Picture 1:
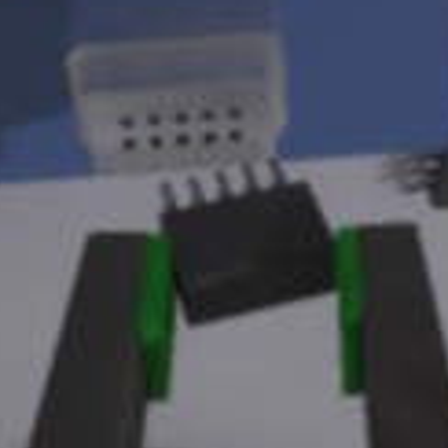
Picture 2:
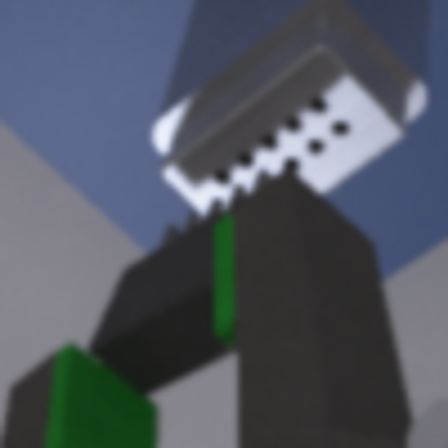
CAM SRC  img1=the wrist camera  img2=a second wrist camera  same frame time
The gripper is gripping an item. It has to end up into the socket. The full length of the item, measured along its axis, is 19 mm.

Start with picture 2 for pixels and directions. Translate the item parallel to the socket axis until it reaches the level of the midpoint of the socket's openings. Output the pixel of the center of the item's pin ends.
[239, 165]

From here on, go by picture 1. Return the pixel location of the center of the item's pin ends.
[220, 184]

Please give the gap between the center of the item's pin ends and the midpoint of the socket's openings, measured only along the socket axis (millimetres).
9

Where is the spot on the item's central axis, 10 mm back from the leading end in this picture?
[241, 236]

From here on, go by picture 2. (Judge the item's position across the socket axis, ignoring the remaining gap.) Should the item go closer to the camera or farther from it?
Closer

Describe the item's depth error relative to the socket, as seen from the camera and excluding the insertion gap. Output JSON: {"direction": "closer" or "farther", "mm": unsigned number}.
{"direction": "farther", "mm": 2}

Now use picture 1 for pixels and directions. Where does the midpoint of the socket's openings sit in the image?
[181, 130]

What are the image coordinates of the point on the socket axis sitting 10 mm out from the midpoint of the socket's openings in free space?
[184, 180]

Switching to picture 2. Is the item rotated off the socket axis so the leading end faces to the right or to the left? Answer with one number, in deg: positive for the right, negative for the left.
7

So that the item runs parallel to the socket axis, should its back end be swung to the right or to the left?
Right

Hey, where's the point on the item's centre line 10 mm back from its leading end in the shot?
[202, 278]

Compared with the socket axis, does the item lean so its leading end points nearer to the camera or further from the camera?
Nearer

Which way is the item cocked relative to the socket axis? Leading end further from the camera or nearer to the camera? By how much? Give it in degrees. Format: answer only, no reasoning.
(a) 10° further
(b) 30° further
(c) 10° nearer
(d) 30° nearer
c

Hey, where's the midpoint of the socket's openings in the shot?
[280, 154]

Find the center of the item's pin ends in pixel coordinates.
[229, 212]

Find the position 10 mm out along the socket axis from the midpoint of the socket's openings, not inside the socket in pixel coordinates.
[271, 205]

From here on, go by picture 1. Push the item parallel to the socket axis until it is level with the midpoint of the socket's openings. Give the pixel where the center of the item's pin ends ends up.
[216, 138]

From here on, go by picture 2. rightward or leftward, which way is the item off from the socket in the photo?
leftward

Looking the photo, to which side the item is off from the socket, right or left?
Left

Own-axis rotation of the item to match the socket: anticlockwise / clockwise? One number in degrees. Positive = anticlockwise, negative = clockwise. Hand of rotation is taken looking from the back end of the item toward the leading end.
0

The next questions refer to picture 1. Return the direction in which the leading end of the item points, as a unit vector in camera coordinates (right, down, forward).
[-0.31, -0.69, 0.65]
